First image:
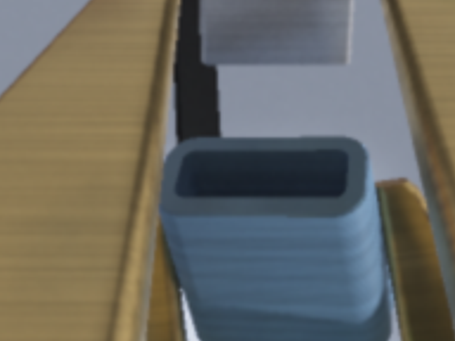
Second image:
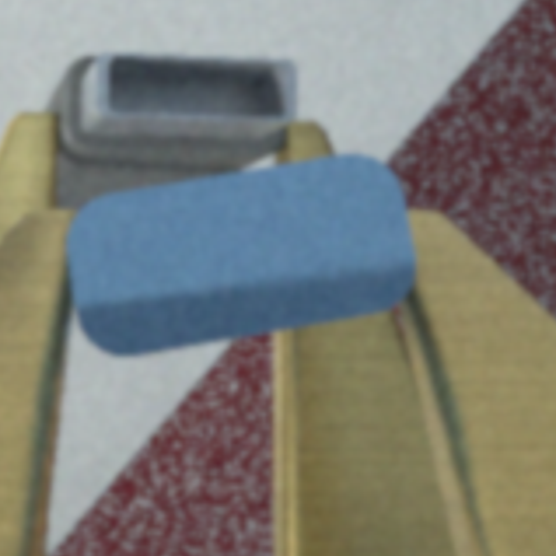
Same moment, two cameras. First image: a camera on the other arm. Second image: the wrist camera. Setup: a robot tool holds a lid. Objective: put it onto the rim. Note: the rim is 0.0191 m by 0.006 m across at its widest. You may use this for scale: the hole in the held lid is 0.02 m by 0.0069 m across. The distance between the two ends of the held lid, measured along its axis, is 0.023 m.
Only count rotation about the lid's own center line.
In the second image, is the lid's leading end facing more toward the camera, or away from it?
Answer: away
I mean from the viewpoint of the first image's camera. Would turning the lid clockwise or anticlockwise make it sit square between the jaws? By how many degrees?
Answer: anticlockwise, 10°
